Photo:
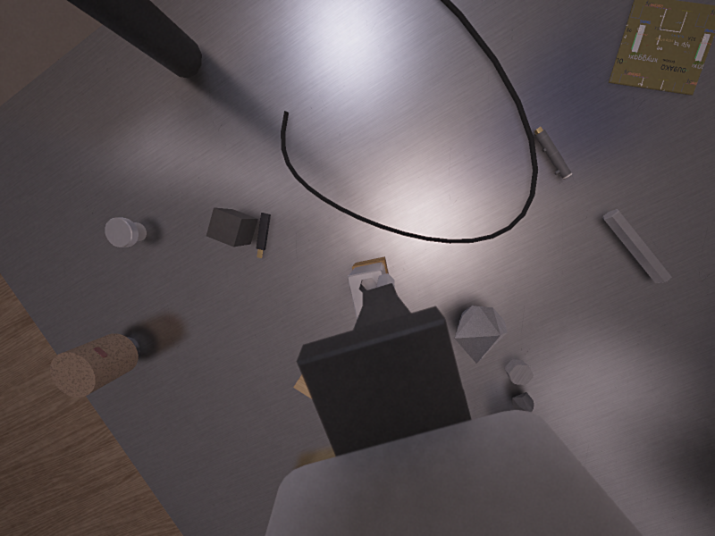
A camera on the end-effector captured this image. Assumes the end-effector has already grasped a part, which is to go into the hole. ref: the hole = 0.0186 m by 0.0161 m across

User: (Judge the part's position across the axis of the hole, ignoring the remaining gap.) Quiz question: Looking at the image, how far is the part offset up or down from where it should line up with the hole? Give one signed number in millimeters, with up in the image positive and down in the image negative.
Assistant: +7 mm
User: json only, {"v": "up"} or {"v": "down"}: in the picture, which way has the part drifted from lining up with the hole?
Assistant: {"v": "up"}
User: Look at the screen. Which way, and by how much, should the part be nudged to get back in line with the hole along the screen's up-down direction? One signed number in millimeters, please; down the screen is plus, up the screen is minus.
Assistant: +7 mm
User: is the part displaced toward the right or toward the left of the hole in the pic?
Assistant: toward the right
